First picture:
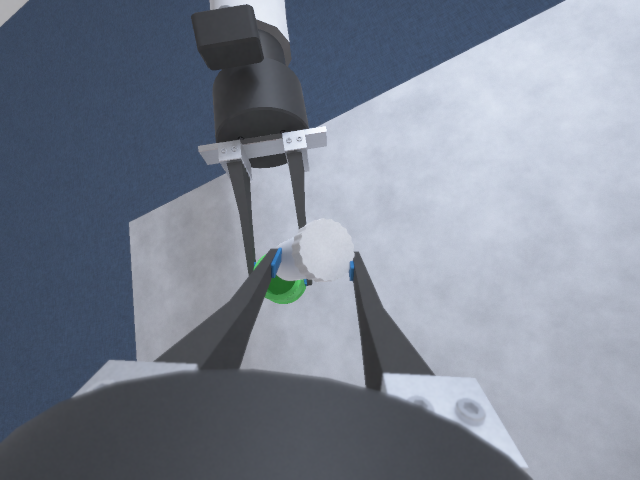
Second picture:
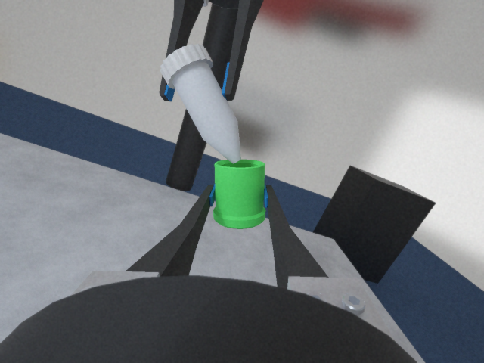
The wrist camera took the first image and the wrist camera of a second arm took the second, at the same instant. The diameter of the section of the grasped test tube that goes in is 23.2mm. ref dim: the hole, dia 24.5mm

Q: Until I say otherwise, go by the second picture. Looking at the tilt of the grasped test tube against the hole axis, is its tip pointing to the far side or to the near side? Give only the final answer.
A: near side

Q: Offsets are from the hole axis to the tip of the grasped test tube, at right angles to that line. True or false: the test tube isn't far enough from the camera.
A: True

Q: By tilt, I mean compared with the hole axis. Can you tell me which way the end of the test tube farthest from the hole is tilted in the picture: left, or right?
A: Left

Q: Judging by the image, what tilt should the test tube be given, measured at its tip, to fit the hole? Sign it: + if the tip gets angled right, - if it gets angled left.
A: -28°
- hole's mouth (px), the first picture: (276, 275)
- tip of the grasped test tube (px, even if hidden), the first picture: (277, 264)
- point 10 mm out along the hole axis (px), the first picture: (274, 273)
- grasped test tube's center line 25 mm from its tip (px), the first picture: (293, 260)
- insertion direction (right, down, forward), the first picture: [0.01, 0.23, 0.97]
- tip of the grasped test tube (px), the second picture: (237, 161)
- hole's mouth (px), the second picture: (239, 163)
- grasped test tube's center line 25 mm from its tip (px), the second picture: (217, 124)
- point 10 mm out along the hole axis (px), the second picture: (239, 147)
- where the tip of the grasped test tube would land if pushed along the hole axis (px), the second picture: (237, 164)
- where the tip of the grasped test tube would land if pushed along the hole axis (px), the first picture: (277, 265)
